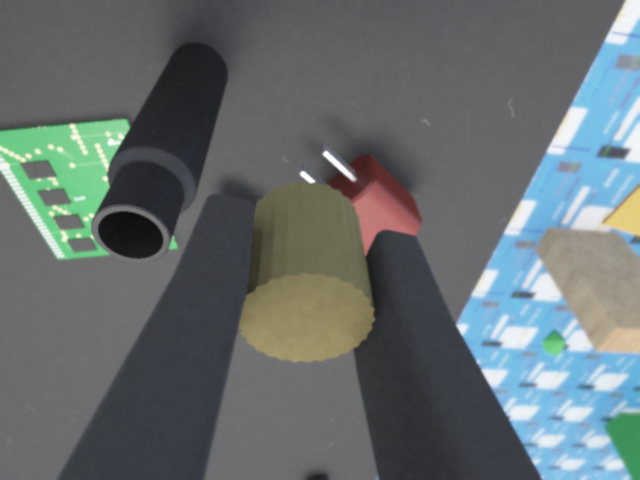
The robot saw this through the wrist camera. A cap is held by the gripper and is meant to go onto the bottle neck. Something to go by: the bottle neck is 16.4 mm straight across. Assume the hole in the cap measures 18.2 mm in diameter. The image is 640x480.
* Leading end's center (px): (304, 227)
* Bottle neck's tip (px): (131, 236)
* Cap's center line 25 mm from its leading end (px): (306, 317)
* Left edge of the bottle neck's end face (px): (90, 228)
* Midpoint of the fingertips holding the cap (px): (305, 256)
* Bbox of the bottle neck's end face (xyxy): [90, 205, 170, 263]
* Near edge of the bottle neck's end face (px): (132, 206)
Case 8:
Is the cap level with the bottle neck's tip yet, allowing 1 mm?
Yes
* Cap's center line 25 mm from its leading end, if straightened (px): (307, 317)
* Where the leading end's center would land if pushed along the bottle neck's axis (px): (304, 227)
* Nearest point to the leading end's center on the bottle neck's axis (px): (130, 236)
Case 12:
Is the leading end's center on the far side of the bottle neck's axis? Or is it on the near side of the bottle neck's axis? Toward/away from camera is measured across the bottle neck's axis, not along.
Near side
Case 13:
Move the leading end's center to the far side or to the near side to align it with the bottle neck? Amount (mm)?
Far side, 11.8 mm
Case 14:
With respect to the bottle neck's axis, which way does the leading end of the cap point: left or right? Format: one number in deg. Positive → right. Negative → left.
0
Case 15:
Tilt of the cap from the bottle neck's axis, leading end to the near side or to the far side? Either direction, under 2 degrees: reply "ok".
ok
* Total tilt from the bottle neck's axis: 0 degrees
